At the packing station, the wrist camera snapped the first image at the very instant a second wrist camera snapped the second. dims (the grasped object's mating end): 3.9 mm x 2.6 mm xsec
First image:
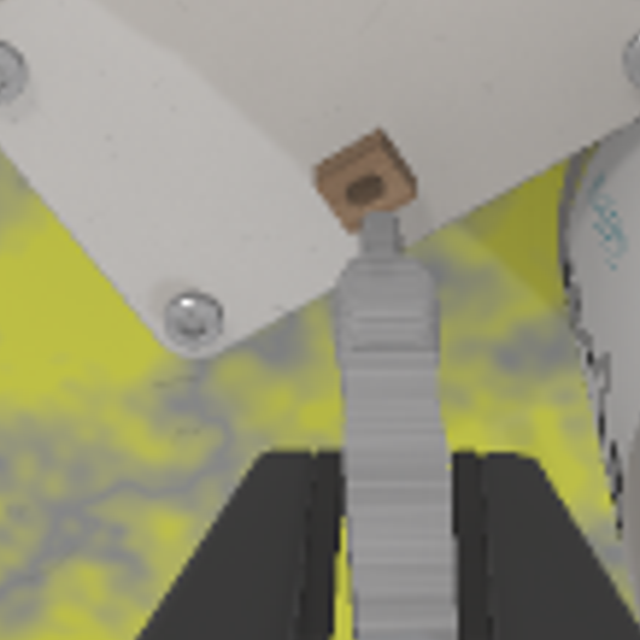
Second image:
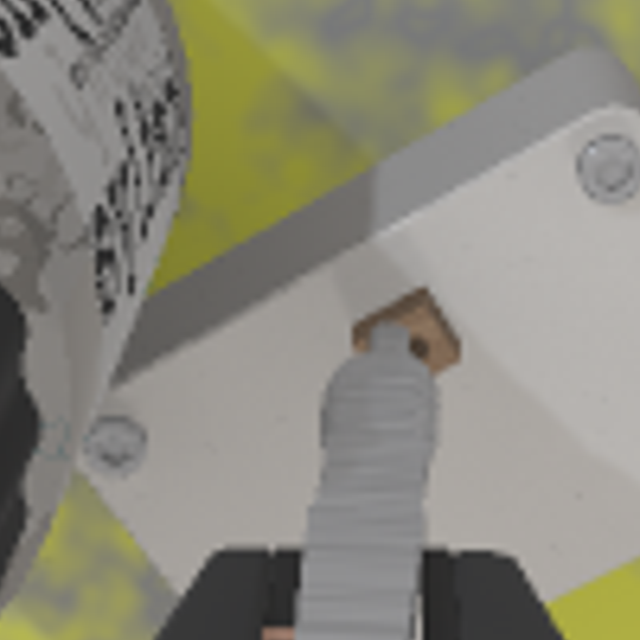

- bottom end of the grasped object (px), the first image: (380, 221)
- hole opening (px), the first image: (365, 191)
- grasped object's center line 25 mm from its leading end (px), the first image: (389, 367)
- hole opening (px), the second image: (406, 353)
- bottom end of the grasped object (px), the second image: (390, 336)
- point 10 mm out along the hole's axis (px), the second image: (405, 401)
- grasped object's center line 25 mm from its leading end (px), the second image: (376, 455)
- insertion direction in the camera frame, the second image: [0.02, -0.38, 0.93]
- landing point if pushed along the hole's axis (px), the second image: (390, 328)
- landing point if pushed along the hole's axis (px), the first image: (380, 214)
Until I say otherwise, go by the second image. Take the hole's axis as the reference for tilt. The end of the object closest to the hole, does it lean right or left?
It leans right.
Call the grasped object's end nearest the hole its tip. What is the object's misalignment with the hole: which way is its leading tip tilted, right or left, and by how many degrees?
Right, 2 degrees
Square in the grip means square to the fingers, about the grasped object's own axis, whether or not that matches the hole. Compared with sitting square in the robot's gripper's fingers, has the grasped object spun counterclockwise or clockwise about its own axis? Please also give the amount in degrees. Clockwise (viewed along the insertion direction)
Can't tell exactly from this view: somewhere between 32° clockwise and 8° counterclockwise. A closer look or another angle would help.
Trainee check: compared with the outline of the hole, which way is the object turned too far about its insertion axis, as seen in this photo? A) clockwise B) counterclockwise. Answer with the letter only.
A
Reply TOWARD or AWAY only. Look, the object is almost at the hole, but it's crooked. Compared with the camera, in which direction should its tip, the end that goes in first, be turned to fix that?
TOWARD
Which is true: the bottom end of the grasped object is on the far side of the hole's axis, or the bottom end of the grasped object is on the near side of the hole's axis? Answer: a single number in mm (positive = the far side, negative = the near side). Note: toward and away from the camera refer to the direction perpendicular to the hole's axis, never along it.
-3
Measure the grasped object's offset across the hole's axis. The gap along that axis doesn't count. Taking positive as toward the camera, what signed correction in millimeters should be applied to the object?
-3 mm
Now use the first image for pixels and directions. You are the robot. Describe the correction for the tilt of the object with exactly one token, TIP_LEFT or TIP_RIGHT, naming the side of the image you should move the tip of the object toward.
TIP_RIGHT
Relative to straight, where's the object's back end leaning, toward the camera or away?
It's leaning away from the camera.
